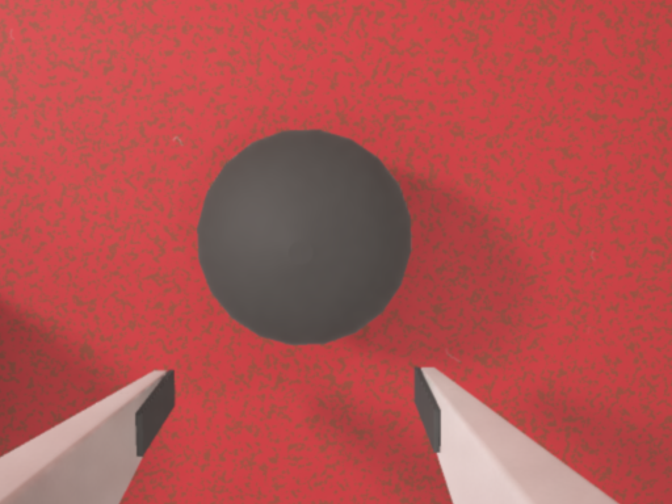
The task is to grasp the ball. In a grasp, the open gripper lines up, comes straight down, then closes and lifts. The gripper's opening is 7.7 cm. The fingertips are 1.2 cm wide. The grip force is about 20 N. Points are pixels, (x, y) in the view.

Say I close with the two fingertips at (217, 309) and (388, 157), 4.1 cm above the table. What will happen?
It's held firmly, and lifts cleanly.
